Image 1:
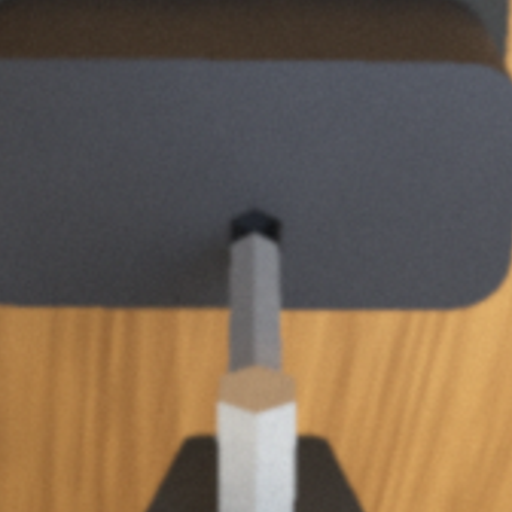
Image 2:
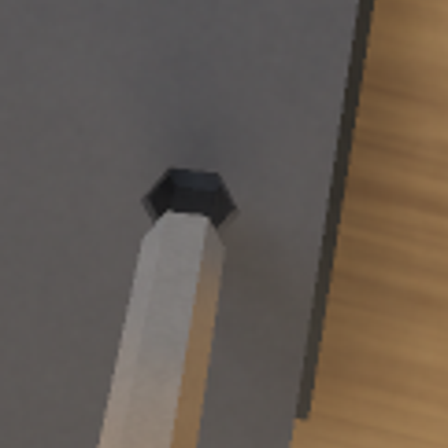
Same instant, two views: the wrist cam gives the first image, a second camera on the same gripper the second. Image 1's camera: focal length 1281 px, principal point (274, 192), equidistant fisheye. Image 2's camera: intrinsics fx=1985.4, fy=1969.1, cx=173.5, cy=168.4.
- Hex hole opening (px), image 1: (254, 235)
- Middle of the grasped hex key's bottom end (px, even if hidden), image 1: (254, 255)
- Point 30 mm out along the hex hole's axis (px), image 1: (253, 340)
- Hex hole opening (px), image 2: (190, 206)
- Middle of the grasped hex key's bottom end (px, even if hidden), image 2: (184, 241)
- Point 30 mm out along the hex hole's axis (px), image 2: (156, 393)
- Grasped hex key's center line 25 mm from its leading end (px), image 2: (155, 400)
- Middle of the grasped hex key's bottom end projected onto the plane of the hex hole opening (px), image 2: (190, 206)
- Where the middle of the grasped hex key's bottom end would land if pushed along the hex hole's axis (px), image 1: (254, 236)

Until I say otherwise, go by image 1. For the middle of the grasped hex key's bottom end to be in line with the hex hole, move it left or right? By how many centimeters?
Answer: 0.00 cm

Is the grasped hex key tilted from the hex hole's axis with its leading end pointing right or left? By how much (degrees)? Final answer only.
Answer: Left, 0.3°

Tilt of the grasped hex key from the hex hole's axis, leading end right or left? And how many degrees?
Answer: Left, 0.3°

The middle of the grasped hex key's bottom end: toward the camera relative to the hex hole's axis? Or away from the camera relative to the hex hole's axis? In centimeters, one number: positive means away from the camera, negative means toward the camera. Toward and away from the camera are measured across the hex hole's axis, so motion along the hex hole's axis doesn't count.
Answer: 0.00
